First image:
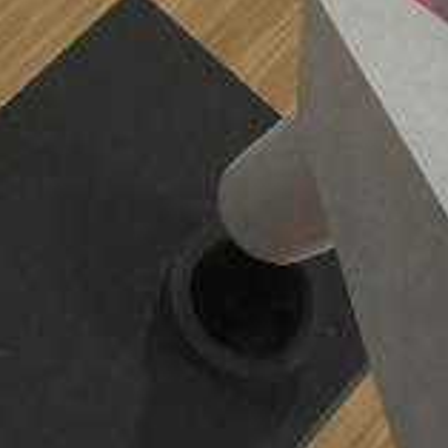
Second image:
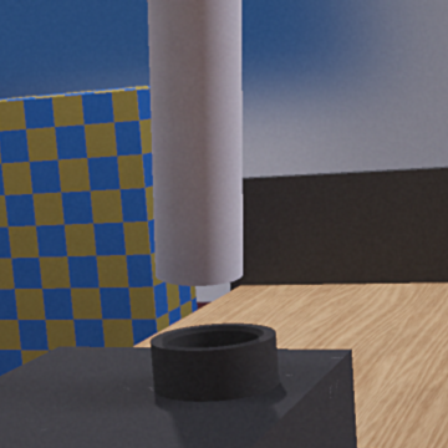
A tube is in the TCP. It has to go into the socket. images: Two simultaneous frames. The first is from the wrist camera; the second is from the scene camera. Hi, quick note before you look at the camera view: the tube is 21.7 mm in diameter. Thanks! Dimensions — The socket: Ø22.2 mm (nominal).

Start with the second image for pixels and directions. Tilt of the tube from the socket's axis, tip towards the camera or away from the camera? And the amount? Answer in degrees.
7° away
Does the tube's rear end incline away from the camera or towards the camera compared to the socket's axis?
Towards
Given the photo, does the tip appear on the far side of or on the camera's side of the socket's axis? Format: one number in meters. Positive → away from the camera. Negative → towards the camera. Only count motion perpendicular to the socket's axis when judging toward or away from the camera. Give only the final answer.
0.0143
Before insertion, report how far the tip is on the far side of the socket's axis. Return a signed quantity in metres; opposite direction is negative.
0.0143
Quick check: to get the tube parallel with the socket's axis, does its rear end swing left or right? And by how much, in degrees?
3° left
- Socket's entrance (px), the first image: [248, 294]
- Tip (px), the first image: [275, 203]
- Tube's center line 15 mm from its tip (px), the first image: [296, 191]
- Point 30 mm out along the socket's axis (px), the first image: [284, 256]
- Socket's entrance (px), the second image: [212, 336]
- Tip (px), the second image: [199, 273]
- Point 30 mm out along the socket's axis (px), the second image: [203, 211]
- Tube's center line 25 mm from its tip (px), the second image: [197, 174]
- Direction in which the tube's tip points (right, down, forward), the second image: [0.03, 0.95, 0.30]
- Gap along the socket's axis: 0.0131 m
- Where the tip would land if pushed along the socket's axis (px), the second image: [203, 325]
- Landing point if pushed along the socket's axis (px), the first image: [261, 222]
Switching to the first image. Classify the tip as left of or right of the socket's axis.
Right
